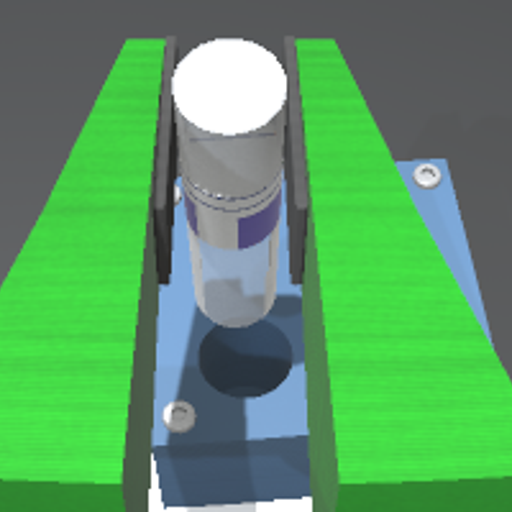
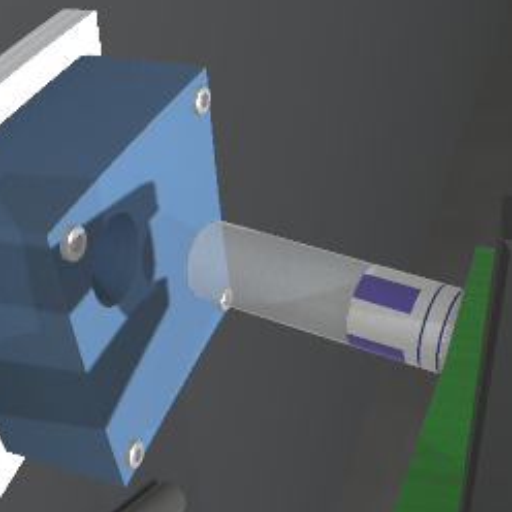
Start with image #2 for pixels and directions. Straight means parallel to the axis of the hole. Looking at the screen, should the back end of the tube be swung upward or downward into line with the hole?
upward

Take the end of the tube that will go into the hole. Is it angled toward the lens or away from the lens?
Away from the lens

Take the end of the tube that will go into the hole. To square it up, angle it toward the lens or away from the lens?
Toward the lens

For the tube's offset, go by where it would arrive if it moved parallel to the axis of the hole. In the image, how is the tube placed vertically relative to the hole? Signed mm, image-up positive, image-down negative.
+4 mm

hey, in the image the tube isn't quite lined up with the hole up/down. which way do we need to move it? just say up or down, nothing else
down

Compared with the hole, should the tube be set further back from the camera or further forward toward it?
Further forward

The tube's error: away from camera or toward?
Away from the camera.

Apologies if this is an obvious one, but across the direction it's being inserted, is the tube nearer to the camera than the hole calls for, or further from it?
further
